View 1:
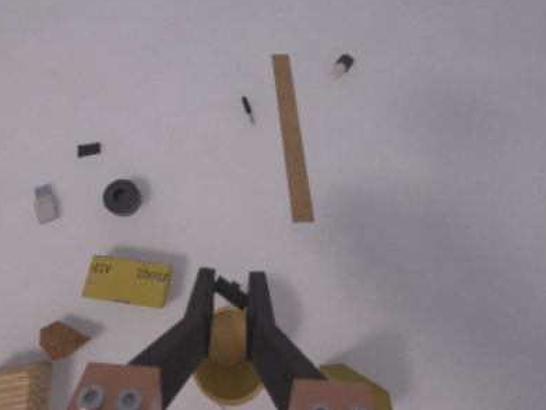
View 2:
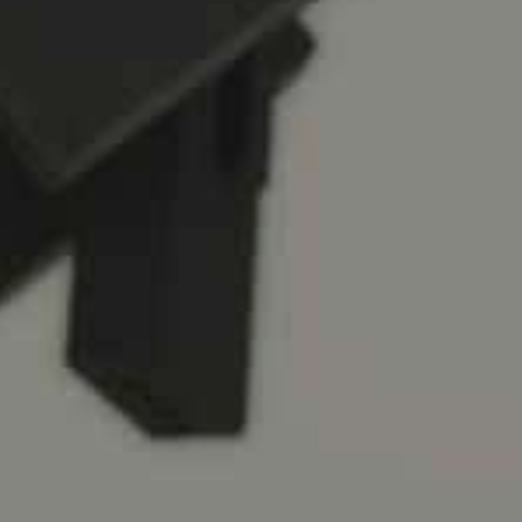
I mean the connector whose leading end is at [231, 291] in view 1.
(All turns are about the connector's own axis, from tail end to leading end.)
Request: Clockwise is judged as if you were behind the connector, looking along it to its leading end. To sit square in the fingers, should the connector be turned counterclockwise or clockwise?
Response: counterclockwise
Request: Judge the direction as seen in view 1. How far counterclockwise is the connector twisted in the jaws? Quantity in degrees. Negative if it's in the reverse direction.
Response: -29
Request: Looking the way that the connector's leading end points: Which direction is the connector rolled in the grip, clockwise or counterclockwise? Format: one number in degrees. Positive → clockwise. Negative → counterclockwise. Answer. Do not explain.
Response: 29
